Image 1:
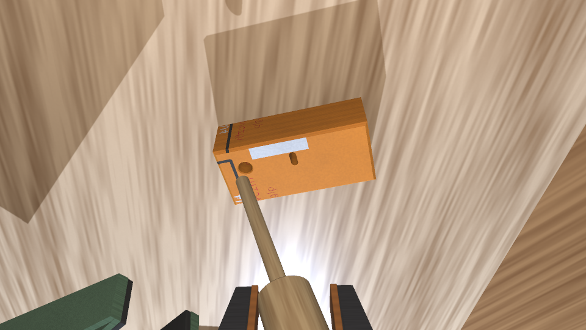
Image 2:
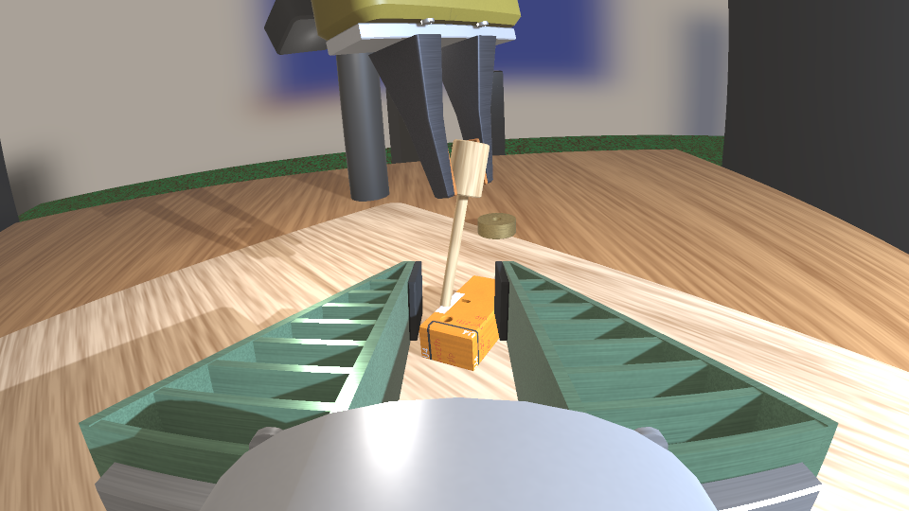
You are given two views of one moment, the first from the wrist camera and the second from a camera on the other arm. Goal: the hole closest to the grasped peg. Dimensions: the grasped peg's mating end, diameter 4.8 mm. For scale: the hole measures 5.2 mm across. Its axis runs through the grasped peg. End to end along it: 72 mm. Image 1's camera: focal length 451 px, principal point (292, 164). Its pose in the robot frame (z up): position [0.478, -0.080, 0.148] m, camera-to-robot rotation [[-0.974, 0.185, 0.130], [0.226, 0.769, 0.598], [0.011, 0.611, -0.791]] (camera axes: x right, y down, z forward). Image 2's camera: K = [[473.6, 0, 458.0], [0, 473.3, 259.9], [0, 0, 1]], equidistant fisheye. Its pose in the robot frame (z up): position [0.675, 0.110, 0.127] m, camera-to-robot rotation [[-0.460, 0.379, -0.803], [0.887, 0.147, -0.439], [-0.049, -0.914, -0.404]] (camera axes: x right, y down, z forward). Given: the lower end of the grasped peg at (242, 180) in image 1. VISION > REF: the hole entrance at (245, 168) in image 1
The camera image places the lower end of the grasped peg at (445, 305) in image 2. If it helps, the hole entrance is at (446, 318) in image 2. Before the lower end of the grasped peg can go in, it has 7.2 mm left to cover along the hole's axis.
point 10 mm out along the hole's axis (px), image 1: (243, 185)
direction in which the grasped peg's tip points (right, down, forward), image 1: [-0.31, -0.60, 0.74]
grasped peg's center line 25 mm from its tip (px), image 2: (453, 250)
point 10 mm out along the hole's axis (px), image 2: (445, 299)
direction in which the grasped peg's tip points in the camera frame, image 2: [-0.16, 0.97, 0.19]
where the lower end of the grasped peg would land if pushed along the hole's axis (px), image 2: (446, 319)
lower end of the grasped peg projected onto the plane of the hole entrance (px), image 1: (243, 168)
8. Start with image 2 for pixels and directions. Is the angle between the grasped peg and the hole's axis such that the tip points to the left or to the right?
left
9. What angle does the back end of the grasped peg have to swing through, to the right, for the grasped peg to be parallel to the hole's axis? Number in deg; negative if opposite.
-13
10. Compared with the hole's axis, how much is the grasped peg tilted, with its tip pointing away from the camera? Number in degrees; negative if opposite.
-12
